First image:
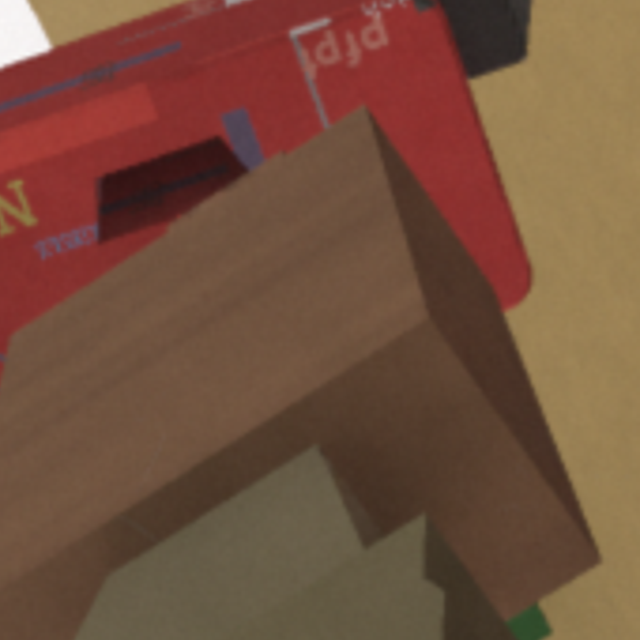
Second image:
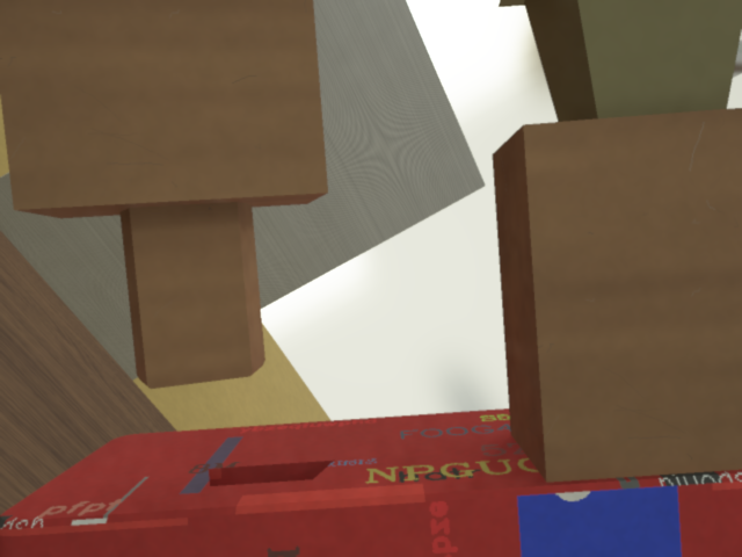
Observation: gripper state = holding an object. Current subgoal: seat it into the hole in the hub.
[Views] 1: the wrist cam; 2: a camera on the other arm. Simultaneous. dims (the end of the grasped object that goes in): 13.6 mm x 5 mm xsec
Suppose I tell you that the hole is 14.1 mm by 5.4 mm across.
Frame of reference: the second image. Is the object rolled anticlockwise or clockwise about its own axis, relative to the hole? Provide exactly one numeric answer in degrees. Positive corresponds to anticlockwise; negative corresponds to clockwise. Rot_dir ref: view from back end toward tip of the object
15
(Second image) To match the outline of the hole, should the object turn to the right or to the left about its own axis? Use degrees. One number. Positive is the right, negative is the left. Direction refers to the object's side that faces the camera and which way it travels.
-15
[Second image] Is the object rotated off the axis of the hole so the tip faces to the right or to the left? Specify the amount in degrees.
Right, 1°
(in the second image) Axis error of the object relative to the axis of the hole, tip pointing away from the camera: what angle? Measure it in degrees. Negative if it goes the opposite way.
2
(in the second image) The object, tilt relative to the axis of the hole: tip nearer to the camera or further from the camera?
Further
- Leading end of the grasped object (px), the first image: [244, 213]
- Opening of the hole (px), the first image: [168, 186]
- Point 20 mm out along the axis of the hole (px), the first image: [168, 295]
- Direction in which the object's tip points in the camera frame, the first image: [0.00, -0.20, 0.98]
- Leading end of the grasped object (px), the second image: [202, 377]
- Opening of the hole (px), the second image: [266, 473]
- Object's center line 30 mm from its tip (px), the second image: [174, 87]
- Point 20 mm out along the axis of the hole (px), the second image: [251, 285]
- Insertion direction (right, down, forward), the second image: [0.07, 1.00, 0.03]
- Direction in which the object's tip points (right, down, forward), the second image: [0.07, 0.99, 0.07]
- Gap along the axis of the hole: 10.7 mm
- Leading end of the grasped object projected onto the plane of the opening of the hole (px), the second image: [210, 477]
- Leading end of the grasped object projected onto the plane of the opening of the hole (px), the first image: [238, 160]
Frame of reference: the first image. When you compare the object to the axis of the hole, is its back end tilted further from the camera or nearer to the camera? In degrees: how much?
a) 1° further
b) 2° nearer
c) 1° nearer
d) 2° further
b
